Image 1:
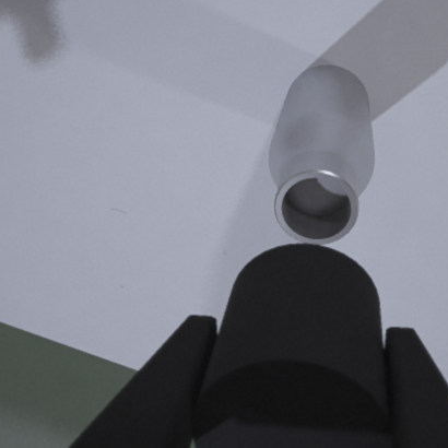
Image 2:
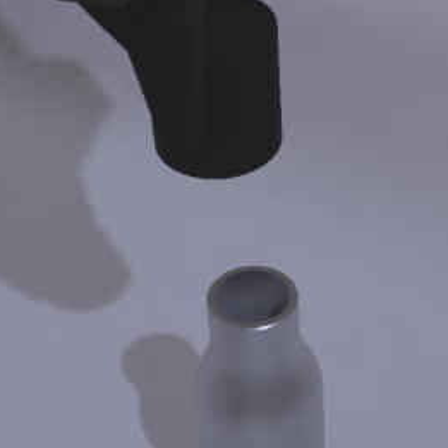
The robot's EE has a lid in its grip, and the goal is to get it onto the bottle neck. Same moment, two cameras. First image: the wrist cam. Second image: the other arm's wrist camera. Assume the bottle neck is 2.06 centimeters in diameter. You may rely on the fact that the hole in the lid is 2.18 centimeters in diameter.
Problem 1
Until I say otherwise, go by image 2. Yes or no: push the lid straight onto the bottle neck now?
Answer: No. Shift the lid 4.4 mm to the right and 1.5 mm nearer to the camera. Then guide it straight on.
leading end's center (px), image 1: (304, 306)
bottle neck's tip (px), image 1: (316, 209)
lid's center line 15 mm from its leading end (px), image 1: (297, 372)
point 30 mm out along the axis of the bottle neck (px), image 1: (308, 284)
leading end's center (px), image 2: (218, 139)
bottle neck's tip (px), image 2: (252, 296)
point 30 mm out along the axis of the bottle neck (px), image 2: (244, 191)
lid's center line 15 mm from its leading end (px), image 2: (213, 76)
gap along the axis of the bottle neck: 42.5 mm
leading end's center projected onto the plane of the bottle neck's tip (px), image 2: (232, 292)
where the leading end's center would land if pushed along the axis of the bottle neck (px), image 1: (317, 192)
